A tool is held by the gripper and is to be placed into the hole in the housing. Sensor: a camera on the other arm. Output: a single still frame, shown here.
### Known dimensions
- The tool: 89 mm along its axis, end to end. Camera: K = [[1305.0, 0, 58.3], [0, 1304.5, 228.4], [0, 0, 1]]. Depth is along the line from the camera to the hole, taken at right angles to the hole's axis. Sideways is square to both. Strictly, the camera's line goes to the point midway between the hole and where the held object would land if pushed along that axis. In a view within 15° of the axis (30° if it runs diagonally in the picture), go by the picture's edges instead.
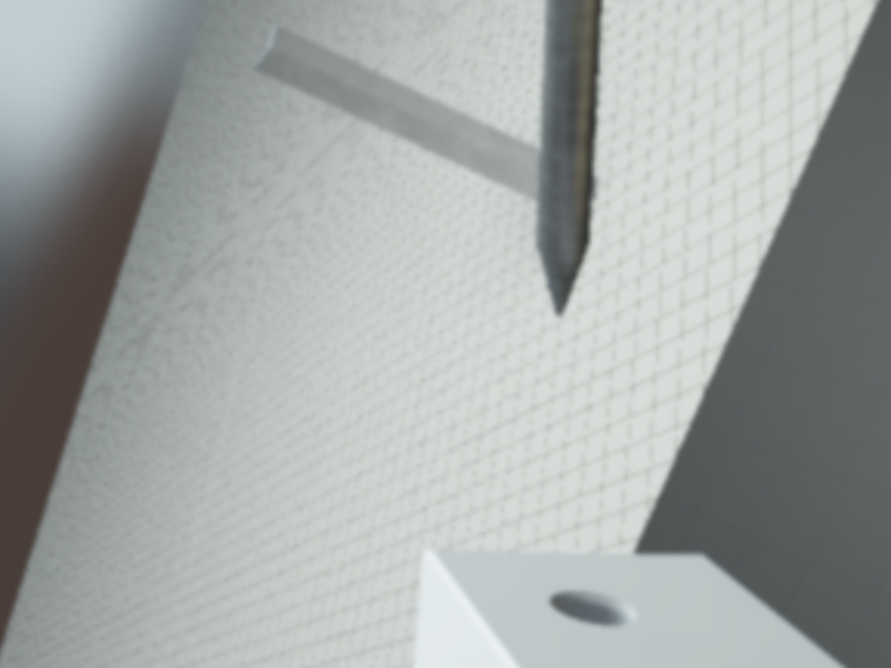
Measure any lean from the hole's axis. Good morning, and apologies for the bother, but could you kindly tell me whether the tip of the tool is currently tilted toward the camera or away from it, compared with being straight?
Away

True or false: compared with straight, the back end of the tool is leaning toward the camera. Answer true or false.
true

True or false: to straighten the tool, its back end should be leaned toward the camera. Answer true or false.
false

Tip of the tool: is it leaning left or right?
Right.

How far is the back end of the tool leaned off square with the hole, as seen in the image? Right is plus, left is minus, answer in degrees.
-2.0°

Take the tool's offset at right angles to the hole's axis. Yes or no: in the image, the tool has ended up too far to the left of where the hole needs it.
Yes

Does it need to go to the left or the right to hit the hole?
right

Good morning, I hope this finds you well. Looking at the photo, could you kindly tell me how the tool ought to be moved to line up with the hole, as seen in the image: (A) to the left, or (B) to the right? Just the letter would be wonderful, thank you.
B
